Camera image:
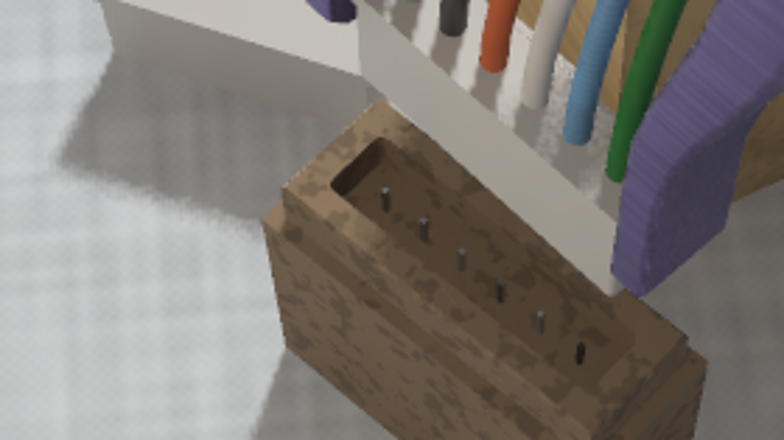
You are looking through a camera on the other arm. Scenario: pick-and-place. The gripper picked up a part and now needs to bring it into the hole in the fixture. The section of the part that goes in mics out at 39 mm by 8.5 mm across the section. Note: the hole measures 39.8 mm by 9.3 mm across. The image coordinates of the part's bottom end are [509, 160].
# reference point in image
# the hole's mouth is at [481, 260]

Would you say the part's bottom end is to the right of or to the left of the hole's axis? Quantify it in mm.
3.0 mm right
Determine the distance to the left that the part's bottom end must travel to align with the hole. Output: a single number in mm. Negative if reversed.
3.0
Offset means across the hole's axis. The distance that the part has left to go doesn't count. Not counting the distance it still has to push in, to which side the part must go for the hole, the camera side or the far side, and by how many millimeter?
To the camera side, 2.8 mm.
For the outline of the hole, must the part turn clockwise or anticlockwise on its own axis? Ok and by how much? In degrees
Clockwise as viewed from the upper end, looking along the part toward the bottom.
4° anticlockwise
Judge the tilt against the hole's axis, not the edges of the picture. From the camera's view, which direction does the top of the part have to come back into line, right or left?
Left
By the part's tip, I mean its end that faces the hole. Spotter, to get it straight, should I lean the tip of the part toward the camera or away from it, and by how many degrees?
Away from the camera, 2°
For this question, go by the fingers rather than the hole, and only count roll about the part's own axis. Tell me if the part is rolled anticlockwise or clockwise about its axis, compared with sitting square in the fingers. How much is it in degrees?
0°
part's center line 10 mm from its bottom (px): [512, 106]
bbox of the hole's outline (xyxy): [325, 133, 642, 393]
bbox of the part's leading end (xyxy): [356, 28, 667, 300]
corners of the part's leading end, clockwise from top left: [356, 72], [413, 28], [667, 251], [611, 300]
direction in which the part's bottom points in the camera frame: [-0.03, 0.42, 0.91]
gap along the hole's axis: 16.6 mm
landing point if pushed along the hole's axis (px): [508, 238]
